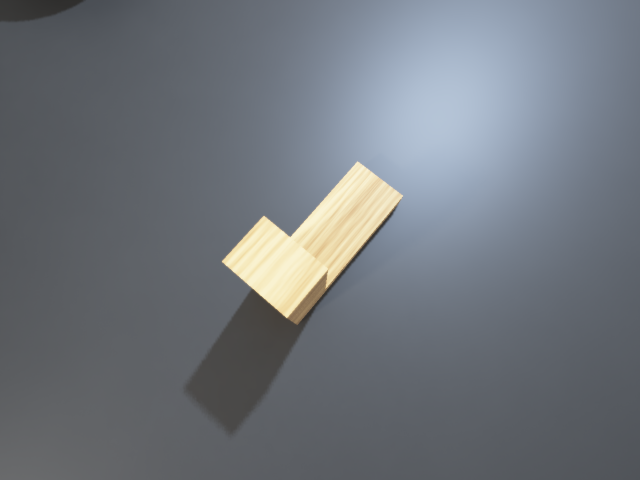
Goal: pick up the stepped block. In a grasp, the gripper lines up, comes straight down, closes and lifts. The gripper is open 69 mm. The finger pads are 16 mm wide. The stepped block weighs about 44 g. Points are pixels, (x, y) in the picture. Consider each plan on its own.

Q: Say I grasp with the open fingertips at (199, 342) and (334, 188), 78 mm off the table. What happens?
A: The fingers miss it, and close on air.

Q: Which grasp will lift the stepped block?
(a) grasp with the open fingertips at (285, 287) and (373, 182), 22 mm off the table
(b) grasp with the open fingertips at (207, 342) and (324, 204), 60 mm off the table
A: (b)

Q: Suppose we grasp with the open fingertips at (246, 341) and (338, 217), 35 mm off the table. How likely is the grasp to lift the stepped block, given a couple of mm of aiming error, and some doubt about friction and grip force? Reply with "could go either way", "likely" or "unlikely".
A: likely

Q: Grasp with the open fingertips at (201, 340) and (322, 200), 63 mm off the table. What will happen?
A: It's held firmly, and lifts cleanly.

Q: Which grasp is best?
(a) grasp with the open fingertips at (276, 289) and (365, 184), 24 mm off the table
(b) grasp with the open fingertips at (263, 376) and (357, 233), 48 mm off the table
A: (b)
